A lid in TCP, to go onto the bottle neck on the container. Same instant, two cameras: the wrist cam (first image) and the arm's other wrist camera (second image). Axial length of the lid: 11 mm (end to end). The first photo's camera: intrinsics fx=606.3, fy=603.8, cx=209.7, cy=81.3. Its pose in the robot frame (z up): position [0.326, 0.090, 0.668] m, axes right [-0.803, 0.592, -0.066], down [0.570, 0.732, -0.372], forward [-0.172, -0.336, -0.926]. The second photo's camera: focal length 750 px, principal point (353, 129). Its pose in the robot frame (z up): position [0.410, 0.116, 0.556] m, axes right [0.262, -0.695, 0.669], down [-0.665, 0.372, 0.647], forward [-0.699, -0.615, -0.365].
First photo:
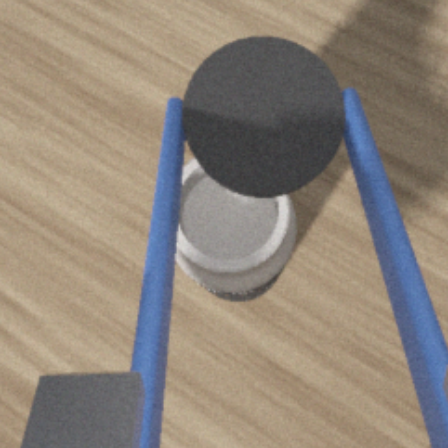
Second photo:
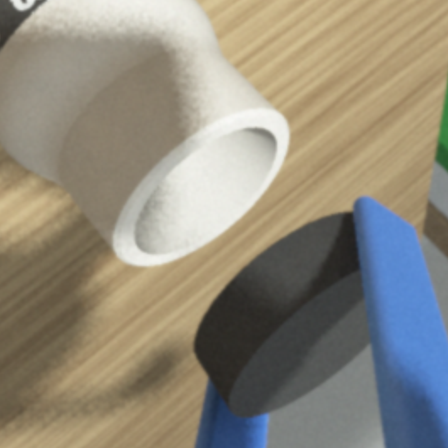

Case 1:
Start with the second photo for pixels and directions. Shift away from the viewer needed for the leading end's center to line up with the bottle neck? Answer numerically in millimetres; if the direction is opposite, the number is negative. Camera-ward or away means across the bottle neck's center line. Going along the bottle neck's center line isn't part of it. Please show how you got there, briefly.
Leading end at (289, 290), bottle neck at (209, 192)
Gap along the axis ≈ 14.7 mm
Pushed straight on, it lands at (239, 232)
Its miss has a component of 49.6 px away from the viewer
Scale that way ≈ 2.3 px/mm
Offset = 49.6 / 2.3 = 21.6 mm
Answer: -21.6

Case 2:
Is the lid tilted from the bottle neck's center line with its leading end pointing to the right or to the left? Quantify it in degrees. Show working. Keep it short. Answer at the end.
Leading end at (289, 290)
10 mm back along its center line: (322, 332)
If it were straight, that would be at (326, 331)
The difference has a component of 3.6 px to the left
At about 5.91 px/mm, that's 3.6 / 5.91 = 0.6 mm
Its back end leans asin(0.6 / 10) = 3° that way, so its leading end points to the right
Answer: 3 degrees right

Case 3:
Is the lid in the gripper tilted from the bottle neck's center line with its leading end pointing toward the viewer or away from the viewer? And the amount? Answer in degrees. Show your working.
Leading end at (289, 290)
10 mm back along its center line: (322, 332)
If it were straight, that would be at (326, 331)
The difference has a component of 1.4 px toward the viewer
At about 1.21 px/mm, that's 1.4 / 1.21 = 1.2 mm
Its back end leans asin(1.2 / 10) = 7° that way, so its leading end points away from the viewer
Answer: 7 degrees away
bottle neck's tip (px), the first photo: (227, 207)
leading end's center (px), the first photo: (261, 121)
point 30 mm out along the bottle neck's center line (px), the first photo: (222, 183)
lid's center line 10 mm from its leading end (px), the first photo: (262, 114)
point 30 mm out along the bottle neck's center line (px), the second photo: (333, 332)
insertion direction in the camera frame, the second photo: [-0.67, -0.65, 0.36]
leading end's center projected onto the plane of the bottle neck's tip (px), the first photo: (261, 137)

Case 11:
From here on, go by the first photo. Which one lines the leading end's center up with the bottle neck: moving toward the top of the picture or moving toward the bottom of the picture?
down

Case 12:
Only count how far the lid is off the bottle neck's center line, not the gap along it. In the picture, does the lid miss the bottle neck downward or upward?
It misses upward in the picture.
